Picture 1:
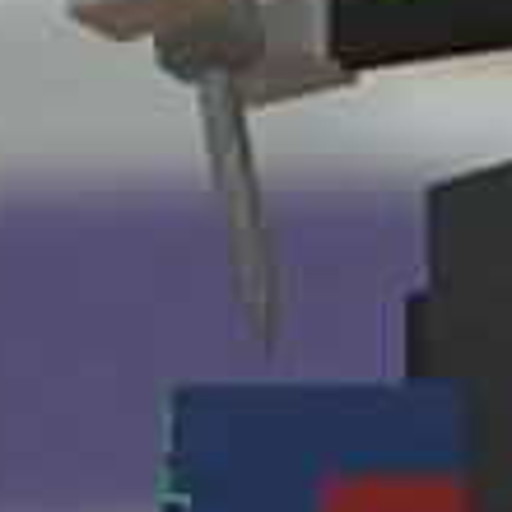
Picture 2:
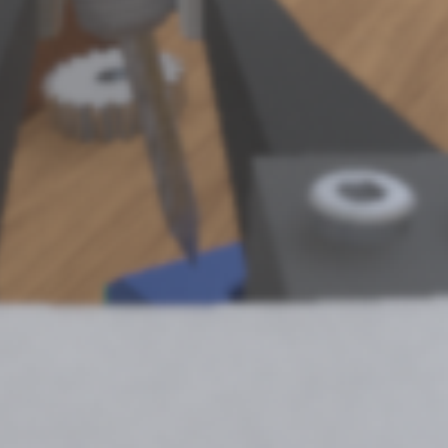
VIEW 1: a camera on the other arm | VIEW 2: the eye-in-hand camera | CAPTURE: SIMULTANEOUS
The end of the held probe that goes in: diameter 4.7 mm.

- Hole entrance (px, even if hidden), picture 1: (310, 403)
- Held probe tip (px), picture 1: (267, 357)
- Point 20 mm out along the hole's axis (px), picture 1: (309, 238)
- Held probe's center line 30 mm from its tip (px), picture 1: (220, 97)
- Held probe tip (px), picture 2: (194, 266)
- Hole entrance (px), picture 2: (256, 294)
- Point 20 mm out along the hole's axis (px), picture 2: (265, 156)
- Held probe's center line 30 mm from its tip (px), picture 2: (139, 50)
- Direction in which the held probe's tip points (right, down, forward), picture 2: [0.25, 0.95, 0.21]
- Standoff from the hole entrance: 4.1 mm
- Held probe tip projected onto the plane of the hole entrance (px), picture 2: (193, 293)
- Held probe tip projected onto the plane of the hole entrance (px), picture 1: (267, 393)
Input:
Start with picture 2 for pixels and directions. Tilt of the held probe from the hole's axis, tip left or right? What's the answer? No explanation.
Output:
Right
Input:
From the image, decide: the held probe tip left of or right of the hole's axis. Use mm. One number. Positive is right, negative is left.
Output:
-8.3
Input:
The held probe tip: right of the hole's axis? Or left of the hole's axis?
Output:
Left
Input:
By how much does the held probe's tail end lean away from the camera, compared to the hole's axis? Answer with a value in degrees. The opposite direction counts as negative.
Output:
2
